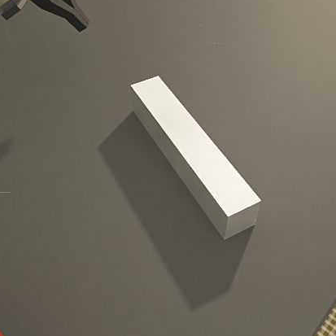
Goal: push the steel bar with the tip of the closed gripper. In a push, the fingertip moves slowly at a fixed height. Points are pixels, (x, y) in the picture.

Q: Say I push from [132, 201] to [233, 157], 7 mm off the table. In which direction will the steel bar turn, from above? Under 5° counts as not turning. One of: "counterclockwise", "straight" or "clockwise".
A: counterclockwise
